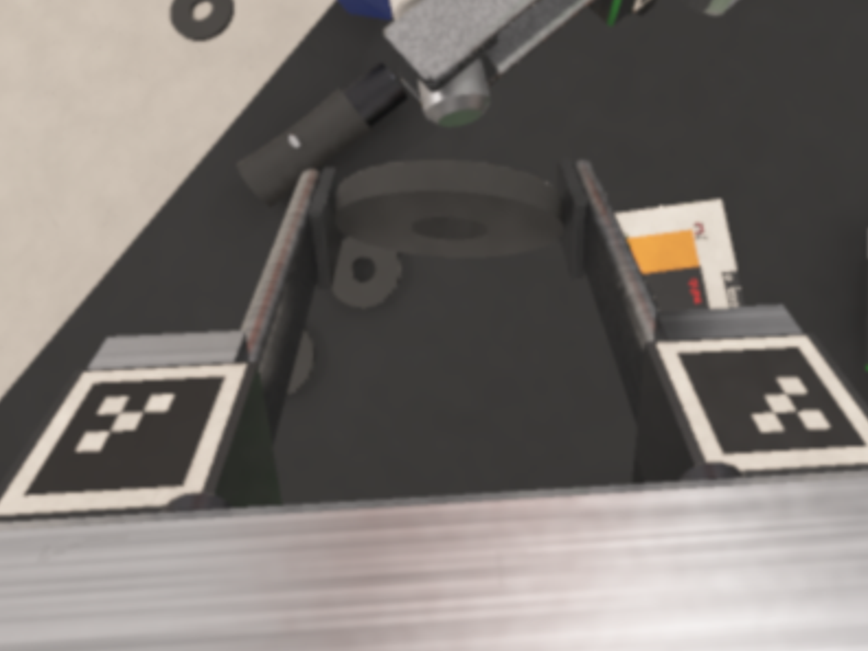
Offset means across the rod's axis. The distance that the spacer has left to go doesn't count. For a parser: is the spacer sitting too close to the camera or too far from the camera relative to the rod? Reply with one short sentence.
It is too close to the camera.

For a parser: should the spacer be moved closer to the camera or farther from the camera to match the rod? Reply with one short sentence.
It should be moved farther from the camera.

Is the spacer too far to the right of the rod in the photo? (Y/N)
N

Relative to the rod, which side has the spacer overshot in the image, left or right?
Left

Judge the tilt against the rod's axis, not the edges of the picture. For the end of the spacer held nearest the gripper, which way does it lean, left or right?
left

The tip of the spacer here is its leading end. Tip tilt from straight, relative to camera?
6° away from the camera.

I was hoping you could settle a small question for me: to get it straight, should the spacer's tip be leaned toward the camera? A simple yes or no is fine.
Yes

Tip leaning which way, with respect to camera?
Away from the camera.
